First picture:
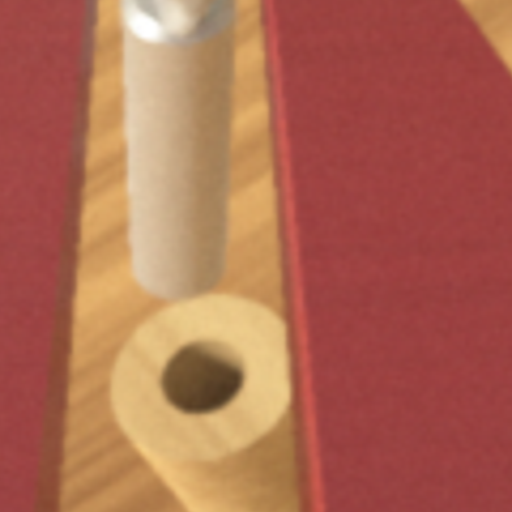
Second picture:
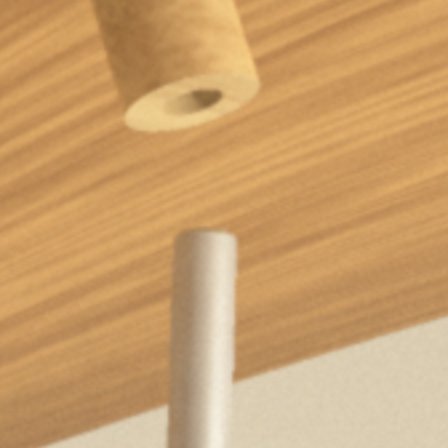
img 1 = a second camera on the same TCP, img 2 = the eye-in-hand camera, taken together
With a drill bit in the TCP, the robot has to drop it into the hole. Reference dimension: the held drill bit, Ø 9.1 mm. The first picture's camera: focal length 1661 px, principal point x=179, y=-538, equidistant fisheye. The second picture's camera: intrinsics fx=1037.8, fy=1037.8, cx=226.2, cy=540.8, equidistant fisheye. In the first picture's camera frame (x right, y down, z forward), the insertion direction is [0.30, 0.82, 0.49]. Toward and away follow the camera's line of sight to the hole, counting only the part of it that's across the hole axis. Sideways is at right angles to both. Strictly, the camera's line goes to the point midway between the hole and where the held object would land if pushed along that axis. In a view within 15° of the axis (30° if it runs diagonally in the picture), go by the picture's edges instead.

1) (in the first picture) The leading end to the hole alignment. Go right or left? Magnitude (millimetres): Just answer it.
left, 4.0 mm
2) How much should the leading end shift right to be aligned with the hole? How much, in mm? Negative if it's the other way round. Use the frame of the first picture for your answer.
-4.0
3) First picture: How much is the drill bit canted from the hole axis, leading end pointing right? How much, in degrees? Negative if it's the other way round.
-15
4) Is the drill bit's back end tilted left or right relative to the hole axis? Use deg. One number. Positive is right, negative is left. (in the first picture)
15
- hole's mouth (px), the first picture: x=203, y=376
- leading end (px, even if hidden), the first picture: x=179, y=266
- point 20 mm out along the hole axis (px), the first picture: x=143, y=287
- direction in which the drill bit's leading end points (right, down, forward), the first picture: [0.00, 0.86, 0.51]
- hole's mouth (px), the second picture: x=192, y=102
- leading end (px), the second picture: x=205, y=233
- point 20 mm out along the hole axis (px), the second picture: x=229, y=228
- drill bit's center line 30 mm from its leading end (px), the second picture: x=198, y=439
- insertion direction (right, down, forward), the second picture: [-0.27, -0.96, -0.06]
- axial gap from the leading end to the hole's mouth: 19.2 mm
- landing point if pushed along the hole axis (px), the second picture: x=170, y=113
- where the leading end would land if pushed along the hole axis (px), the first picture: x=233, y=353
